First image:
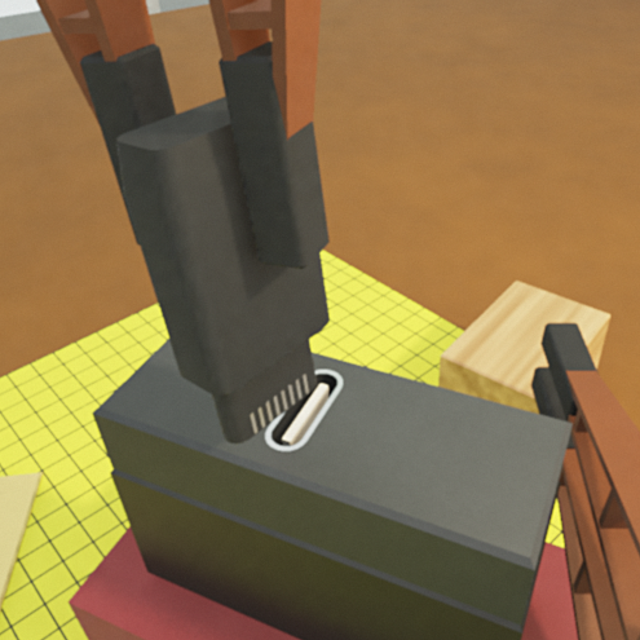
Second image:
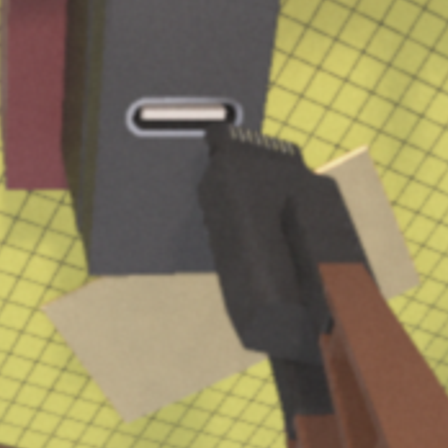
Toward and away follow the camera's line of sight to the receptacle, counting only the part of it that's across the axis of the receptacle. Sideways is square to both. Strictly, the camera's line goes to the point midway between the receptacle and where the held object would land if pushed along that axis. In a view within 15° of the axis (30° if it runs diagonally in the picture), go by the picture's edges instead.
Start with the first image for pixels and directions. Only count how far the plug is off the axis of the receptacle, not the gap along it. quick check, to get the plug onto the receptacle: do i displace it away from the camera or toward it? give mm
away from the camera, 7.9 mm
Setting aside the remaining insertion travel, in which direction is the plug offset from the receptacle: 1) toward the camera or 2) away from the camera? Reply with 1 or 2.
1
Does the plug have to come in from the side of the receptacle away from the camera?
No
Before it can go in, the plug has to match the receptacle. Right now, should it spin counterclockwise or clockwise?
counterclockwise
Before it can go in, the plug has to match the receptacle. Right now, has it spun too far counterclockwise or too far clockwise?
clockwise
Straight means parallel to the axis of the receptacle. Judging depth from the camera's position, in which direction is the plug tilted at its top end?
Away from the camera's position
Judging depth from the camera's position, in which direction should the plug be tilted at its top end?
Toward the camera's position
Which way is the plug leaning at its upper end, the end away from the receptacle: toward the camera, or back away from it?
Back away from it
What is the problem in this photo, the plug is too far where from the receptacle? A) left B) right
A
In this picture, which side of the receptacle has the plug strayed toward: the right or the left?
It has strayed toward the left.
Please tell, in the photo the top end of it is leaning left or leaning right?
left
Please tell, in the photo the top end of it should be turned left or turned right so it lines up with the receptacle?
right
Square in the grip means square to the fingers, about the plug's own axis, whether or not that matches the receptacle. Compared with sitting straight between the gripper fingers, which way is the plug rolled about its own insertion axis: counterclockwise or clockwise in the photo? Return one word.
clockwise
